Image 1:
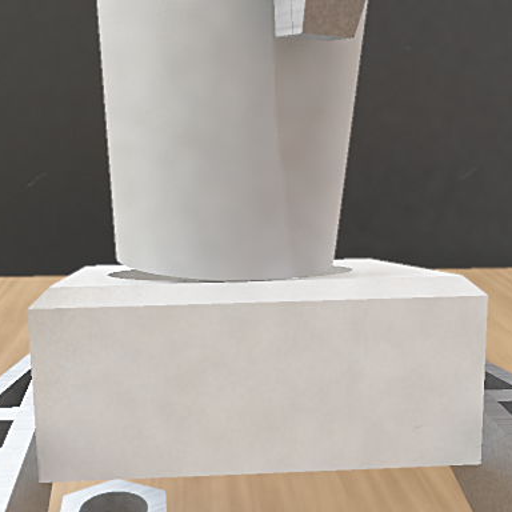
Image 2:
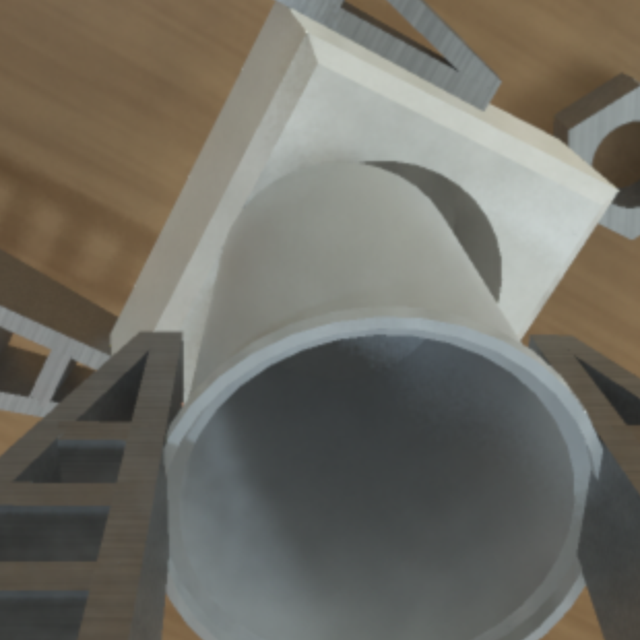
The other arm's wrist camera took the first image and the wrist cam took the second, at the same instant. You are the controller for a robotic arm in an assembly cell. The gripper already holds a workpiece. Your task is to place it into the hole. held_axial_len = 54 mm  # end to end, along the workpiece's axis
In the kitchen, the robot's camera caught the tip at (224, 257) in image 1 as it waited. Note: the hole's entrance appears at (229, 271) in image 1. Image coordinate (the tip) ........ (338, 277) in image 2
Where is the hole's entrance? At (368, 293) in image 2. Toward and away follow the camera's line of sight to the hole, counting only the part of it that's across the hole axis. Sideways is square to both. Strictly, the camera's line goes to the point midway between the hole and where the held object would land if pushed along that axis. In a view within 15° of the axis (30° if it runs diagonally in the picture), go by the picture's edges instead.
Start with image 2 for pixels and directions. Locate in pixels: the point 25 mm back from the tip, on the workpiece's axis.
(353, 368)

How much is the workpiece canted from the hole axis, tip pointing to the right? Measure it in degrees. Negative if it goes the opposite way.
6.3

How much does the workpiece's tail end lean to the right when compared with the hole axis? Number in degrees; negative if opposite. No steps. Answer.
-6.3

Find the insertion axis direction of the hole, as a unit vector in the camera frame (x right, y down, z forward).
[-0.16, -0.48, 0.86]

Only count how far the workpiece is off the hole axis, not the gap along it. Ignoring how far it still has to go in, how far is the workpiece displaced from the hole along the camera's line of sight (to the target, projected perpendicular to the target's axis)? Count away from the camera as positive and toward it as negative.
-5.3 mm

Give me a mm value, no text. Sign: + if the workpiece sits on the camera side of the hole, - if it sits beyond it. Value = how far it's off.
5.3

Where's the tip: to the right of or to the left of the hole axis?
Left

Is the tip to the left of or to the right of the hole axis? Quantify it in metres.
0.0025 m left

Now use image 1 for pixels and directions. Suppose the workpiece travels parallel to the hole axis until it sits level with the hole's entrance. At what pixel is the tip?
(225, 273)

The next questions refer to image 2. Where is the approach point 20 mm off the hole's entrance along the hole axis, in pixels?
(407, 367)

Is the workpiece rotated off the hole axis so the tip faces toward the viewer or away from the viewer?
Away

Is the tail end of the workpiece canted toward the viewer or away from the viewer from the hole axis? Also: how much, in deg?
5.1° toward

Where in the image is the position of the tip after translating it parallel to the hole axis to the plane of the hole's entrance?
(334, 270)

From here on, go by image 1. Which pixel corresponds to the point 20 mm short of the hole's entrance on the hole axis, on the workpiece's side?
(226, 132)

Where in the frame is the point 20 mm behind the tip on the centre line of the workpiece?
(228, 108)
